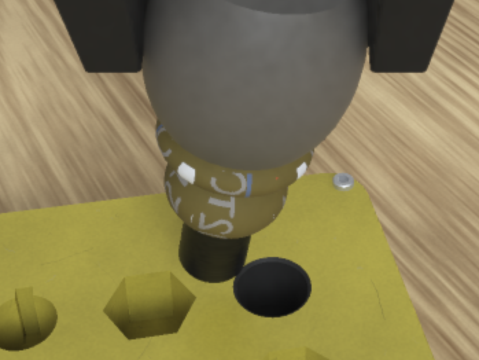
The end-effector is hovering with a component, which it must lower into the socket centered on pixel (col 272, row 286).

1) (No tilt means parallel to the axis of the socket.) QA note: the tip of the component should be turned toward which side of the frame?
Right
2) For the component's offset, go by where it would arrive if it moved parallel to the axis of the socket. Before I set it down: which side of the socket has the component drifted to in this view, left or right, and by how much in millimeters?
Left, 13.2 millimeters
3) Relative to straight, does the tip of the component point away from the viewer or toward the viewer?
away
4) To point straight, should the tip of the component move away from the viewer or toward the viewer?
toward
